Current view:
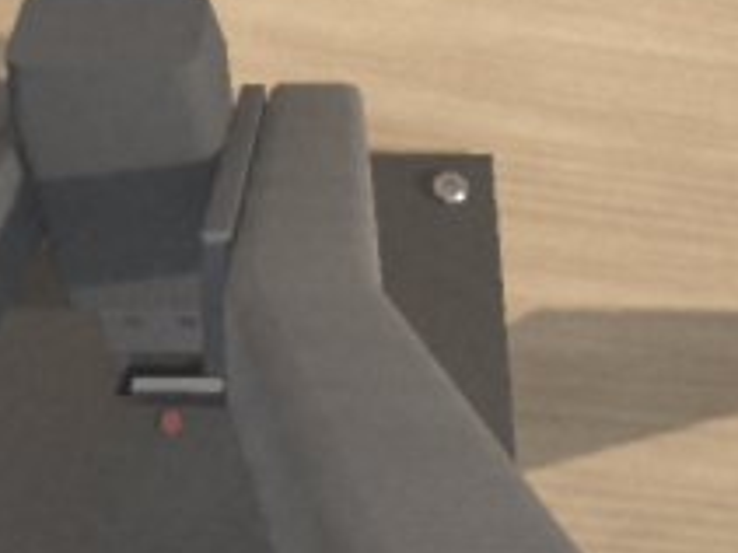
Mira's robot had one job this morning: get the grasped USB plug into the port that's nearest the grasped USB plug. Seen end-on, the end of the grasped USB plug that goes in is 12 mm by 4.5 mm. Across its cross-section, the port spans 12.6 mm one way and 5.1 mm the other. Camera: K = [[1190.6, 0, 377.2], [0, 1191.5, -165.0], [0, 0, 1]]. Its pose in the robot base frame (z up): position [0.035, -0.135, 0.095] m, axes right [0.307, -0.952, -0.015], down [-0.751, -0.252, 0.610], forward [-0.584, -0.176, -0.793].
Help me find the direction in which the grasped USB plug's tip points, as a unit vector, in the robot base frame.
[-0.95, -0.31, 0.00]
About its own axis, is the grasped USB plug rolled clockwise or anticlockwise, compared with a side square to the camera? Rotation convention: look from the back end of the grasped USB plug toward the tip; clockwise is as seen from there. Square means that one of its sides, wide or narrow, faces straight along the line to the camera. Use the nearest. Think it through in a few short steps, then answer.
Across its tip, its midline runs from [111, 331] to [229, 332]
Square to the camera, that would run from [111, 349] to [228, 314]
So it's rolled about 19° clockwise
=> Clockwise
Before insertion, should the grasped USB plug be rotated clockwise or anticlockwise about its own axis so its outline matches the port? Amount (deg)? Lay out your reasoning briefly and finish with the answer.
Across its tip, its midline runs from [111, 331] to [229, 332]
Matched to the port, that would run from [111, 331] to [229, 332]
So it's rolled about 0°
=> 0°
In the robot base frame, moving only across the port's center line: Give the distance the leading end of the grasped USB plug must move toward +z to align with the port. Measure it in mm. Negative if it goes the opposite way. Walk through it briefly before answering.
Move to the right ≈ 0.0 mm, along [0.29, -0.90, -0.32]
Move away from the viewer ≈ 0.0 mm, along [-0.10, 0.30, -0.95]
z: 0.0 × -0.32 + 0.0 × -0.95 = 0.0 mm
=> 0.0
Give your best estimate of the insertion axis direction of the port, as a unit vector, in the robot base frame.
[-0.95, -0.31, 0.00]
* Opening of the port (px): [178, 372]
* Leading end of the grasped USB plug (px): [170, 331]
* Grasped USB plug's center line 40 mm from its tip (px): [118, 65]
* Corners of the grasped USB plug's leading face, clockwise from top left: [115, 310], [232, 312], [227, 353], [107, 352]
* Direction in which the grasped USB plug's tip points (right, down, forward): [0.00, 0.79, 0.61]
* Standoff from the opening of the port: 7.9 mm
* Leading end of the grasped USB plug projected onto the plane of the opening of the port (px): [178, 372]
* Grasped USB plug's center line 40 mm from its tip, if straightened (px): [118, 65]
